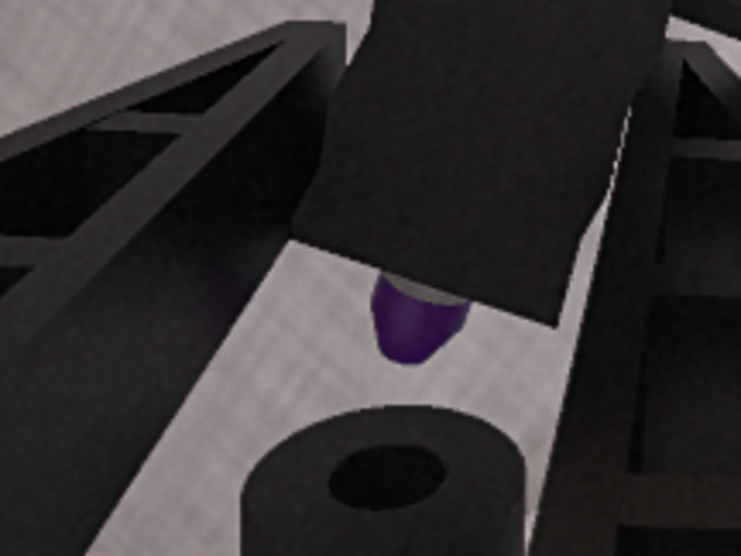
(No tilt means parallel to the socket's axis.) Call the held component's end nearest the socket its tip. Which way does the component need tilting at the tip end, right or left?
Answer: Right
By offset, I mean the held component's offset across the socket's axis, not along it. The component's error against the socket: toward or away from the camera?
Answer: Away
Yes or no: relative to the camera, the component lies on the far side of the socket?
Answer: Yes
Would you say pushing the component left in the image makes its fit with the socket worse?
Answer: No
